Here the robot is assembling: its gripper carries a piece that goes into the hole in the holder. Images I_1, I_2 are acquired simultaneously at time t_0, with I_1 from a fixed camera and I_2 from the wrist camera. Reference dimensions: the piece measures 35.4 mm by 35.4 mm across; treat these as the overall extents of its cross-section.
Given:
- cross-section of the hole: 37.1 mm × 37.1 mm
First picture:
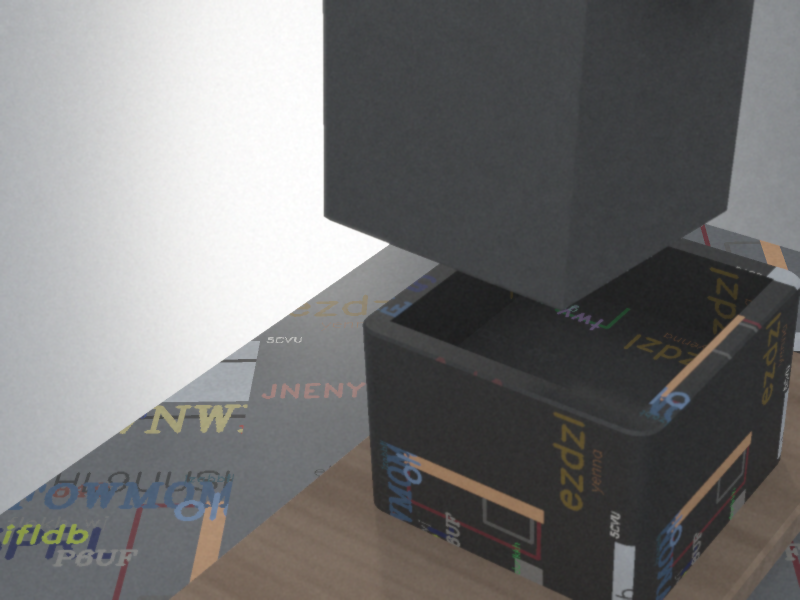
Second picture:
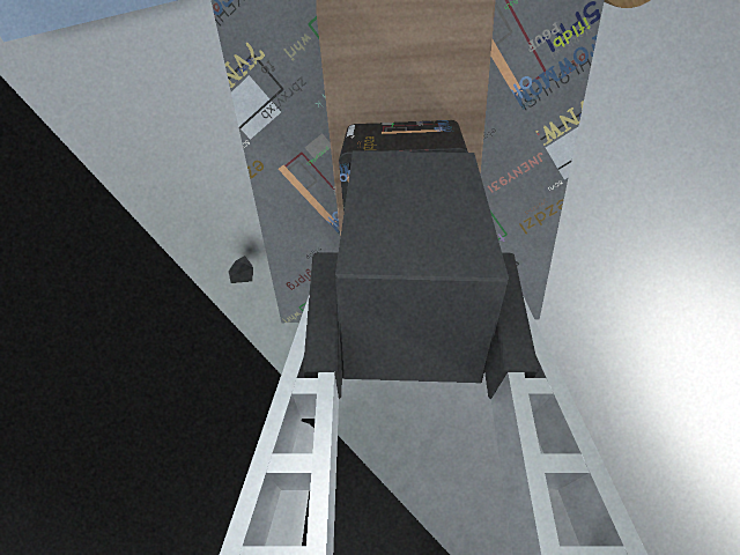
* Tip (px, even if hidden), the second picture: (409, 202)
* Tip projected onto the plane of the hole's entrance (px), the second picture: (408, 179)
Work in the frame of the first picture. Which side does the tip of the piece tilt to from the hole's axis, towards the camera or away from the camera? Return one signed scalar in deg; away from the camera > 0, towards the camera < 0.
-4.9
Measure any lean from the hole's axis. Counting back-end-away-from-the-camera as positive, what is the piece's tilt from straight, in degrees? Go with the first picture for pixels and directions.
4.9 degrees
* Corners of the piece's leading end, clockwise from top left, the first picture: (329, 221), (499, 144), (720, 214), (561, 310)
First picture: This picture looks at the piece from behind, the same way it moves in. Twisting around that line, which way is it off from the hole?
Clockwise.
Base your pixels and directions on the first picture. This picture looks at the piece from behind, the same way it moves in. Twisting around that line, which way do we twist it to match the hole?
Counterclockwise.
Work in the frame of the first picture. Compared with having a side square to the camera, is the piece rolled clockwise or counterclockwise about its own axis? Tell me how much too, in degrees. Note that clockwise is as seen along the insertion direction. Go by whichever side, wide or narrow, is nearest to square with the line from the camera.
Clockwise, 34.6°
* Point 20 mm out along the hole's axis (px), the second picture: (404, 238)
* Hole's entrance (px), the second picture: (404, 209)
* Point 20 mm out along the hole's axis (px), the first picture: (588, 165)
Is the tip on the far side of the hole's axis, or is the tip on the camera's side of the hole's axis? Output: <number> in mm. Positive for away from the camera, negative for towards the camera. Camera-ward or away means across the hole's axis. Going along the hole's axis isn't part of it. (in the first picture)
-8.8
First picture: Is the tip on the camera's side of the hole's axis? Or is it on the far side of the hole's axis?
Camera's side
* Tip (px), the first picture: (527, 217)
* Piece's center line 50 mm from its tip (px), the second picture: (415, 316)
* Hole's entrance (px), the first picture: (584, 299)
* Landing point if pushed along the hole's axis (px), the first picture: (526, 335)
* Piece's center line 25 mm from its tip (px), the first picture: (539, 20)
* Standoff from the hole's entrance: 17.3 mm
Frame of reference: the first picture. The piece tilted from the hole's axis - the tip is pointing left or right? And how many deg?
Left, 2.9°
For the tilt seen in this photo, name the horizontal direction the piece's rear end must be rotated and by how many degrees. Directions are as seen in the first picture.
Left, 2.9°
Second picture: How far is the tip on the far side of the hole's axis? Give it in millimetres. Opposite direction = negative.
-11.4
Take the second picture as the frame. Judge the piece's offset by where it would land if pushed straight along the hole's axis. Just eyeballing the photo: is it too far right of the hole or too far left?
It's too far right.
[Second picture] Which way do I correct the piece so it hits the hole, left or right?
left
